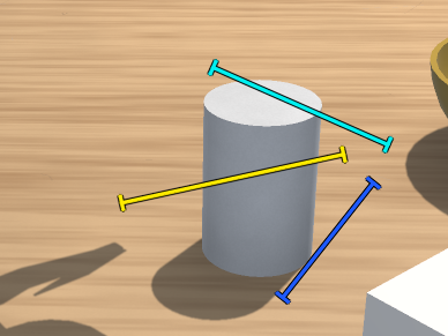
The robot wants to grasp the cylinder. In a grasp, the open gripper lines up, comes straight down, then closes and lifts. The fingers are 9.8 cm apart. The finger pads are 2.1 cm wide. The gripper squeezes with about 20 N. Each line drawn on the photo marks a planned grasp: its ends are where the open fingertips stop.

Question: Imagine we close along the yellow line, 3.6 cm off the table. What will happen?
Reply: It's held firmly, and lifts cleanly.
